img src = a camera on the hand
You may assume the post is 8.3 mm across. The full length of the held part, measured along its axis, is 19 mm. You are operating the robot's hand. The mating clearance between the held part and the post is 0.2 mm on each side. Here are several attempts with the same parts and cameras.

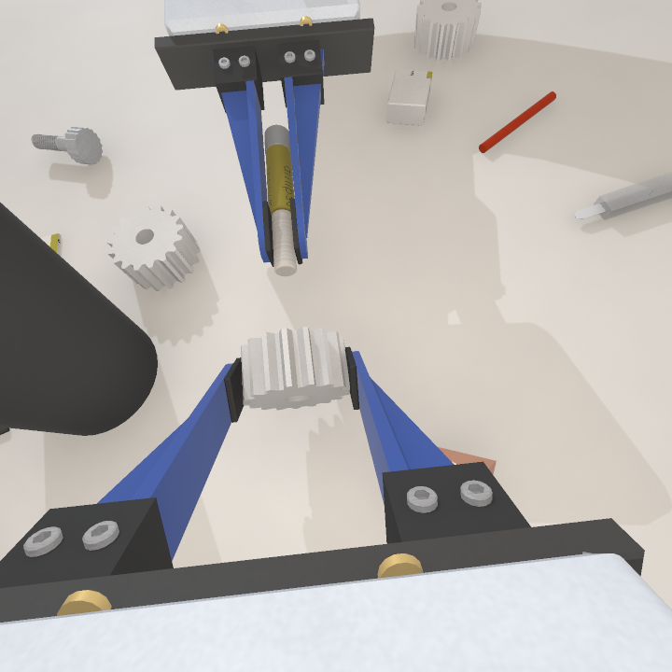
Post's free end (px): [285, 271]
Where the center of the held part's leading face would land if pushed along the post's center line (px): [288, 279]

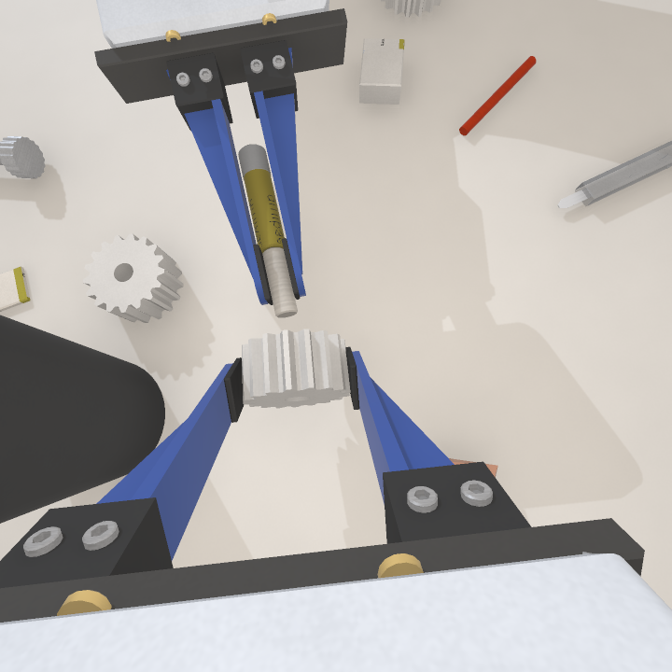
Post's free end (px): [287, 314]
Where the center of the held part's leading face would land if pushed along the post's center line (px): [286, 313]

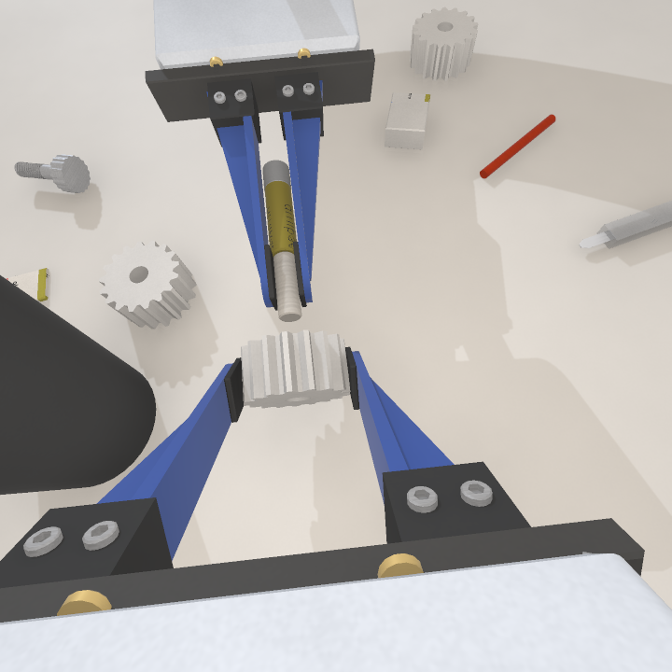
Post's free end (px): [290, 317]
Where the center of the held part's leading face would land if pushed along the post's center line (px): [290, 322]

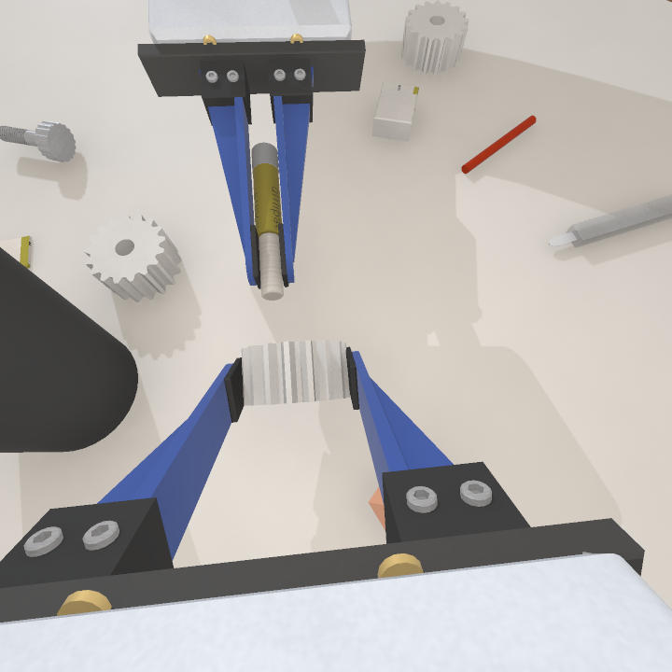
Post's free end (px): [272, 296]
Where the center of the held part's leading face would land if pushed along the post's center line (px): [290, 293]

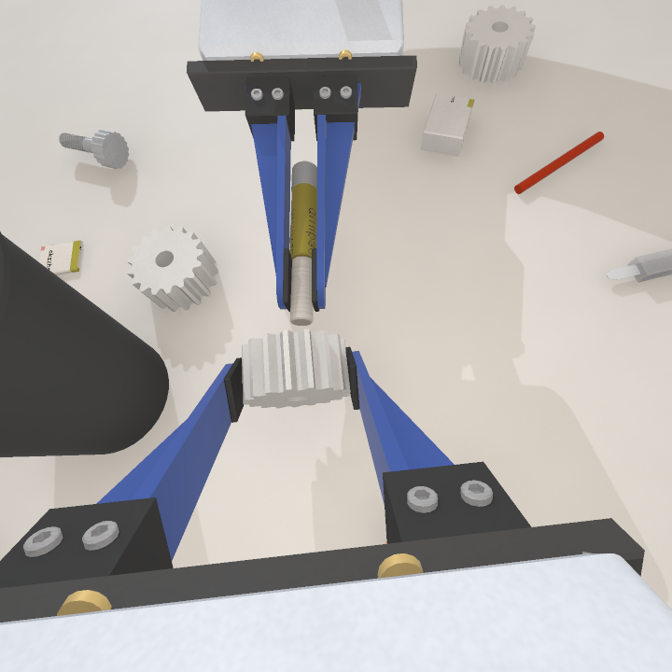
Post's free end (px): [301, 322]
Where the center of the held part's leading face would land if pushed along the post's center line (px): [294, 322]

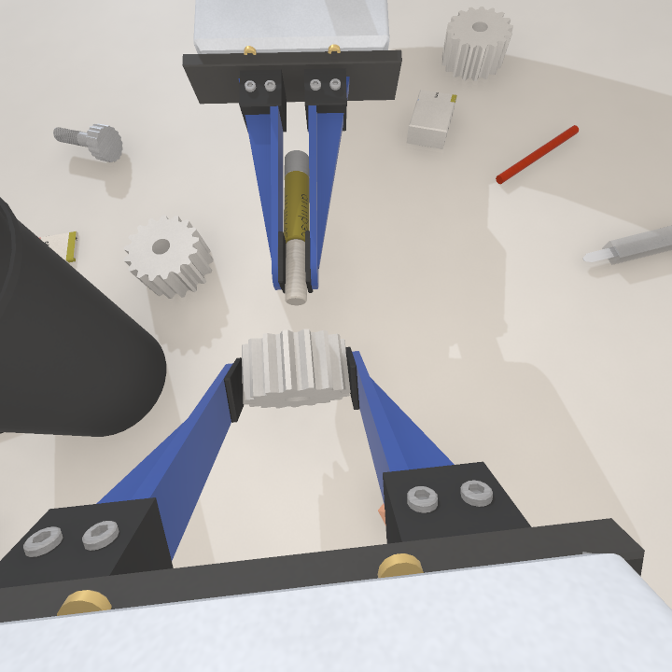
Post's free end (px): [296, 301]
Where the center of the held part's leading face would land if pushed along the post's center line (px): [294, 297]

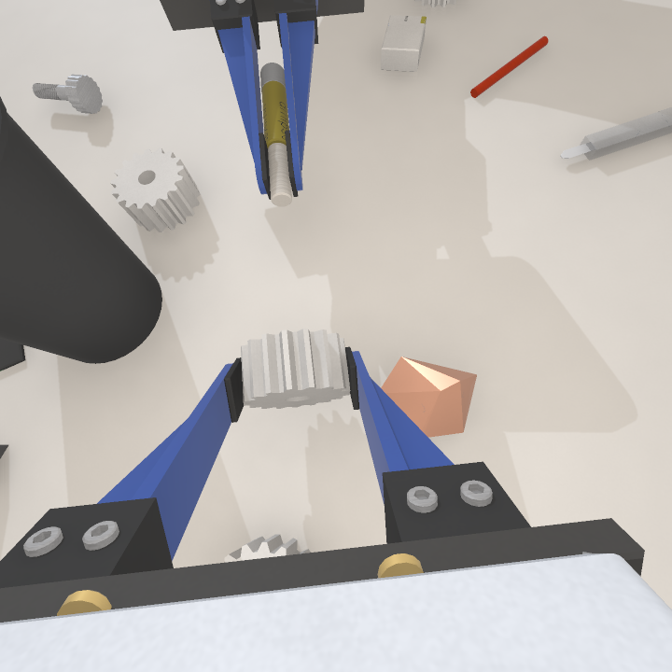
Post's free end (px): [281, 200]
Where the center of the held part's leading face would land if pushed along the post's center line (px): [283, 209]

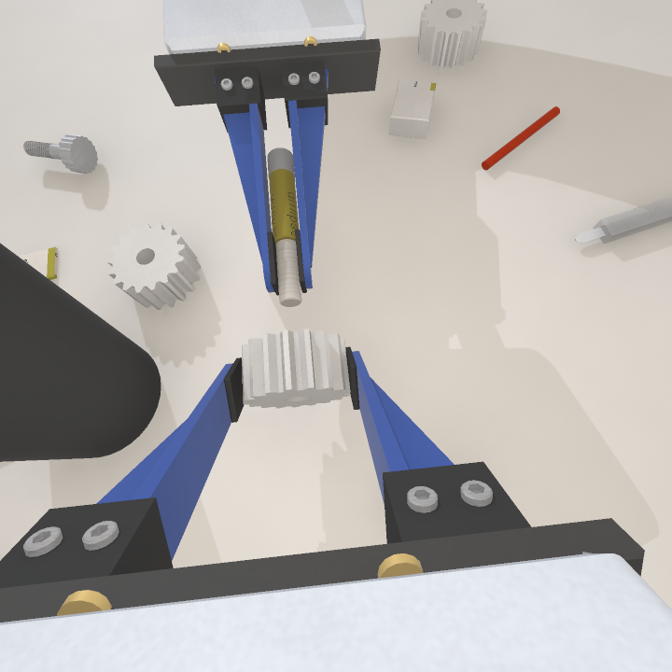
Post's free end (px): [290, 303]
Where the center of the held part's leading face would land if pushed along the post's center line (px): [290, 303]
